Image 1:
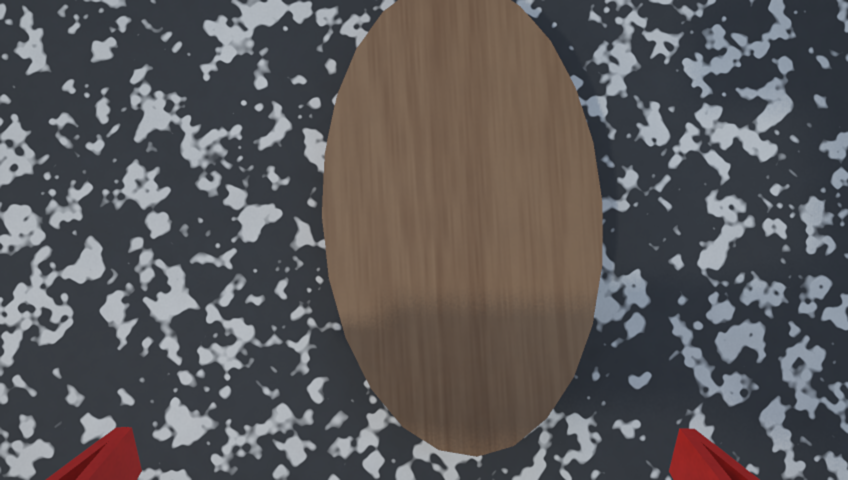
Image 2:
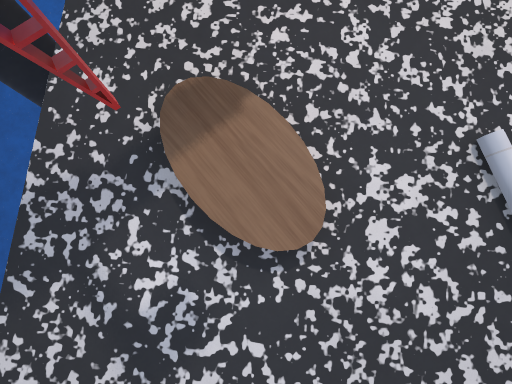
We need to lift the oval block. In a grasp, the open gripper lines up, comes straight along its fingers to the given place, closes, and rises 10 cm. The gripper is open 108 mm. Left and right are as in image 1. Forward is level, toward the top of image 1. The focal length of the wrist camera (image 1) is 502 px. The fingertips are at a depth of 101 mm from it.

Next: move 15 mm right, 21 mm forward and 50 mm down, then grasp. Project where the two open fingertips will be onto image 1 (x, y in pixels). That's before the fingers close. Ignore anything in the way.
(279, 321) and (634, 323)

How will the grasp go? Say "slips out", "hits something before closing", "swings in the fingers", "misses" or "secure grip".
secure grip
